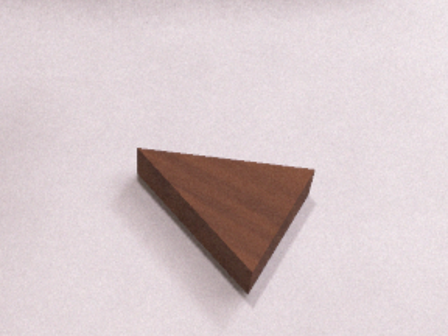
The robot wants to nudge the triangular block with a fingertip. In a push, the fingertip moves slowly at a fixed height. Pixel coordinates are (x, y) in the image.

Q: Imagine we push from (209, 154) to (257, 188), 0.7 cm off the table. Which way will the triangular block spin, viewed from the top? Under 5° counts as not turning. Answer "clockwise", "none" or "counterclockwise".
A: clockwise
